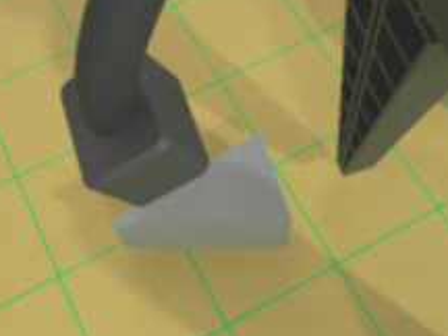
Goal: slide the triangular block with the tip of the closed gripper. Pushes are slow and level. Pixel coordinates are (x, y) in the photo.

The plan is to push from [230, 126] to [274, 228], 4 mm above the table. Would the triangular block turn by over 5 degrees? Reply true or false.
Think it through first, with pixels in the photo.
In the photo, it goes mostly down.
The center of mass is at [223, 205]. Projected to the push's height, it's at [225, 216].
The push's line passes right of the center of mass.
Pushing down, right of the center of mass, turns it clockwise.
Answer: true
